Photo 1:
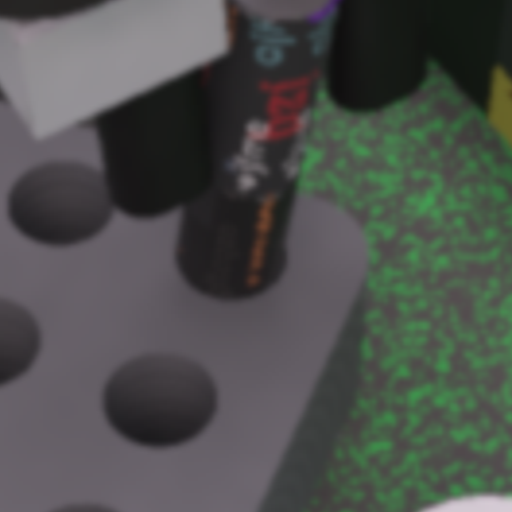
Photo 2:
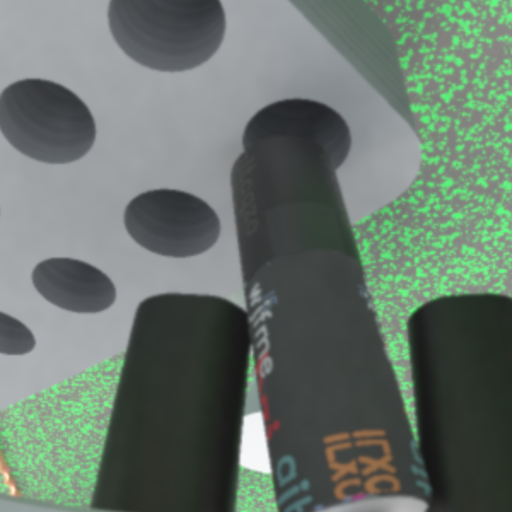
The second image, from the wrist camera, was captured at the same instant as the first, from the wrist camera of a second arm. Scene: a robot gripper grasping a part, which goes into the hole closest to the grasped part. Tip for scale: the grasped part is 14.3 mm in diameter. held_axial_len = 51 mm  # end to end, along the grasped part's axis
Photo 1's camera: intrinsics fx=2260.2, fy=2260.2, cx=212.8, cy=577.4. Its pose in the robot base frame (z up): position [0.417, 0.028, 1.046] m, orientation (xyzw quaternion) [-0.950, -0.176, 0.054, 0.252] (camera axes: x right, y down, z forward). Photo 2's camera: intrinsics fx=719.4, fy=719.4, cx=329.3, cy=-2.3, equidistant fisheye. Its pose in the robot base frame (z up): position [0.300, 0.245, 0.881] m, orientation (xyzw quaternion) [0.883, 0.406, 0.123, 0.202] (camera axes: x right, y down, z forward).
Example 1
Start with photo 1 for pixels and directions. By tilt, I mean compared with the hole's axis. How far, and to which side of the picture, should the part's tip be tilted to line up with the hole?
7° to the right
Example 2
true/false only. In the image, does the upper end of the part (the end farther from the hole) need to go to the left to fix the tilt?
true
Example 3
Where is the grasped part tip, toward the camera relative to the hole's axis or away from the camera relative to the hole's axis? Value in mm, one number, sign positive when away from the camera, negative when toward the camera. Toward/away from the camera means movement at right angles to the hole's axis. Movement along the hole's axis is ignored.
-3.4
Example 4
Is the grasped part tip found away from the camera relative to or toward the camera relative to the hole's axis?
Toward
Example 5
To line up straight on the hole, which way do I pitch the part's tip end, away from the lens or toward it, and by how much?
Away from the lens, 2°
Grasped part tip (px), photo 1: (227, 260)
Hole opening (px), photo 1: (231, 255)
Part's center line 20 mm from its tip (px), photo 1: (246, 157)
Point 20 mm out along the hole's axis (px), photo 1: (230, 158)
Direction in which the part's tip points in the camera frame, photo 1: [-0.12, 0.53, 0.84]
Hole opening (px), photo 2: (296, 142)
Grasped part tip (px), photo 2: (282, 173)
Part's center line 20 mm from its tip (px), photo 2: (305, 286)
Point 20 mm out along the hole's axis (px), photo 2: (299, 248)
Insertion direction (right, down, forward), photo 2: [-0.05, -0.46, 0.89]
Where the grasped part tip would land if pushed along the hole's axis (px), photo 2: (282, 158)
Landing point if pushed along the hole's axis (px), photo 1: (227, 275)
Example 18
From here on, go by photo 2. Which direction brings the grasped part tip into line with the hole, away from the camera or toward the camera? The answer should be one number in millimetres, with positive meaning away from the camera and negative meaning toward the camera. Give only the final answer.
-2.8
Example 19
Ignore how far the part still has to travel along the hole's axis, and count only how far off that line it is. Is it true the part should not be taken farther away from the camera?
Yes
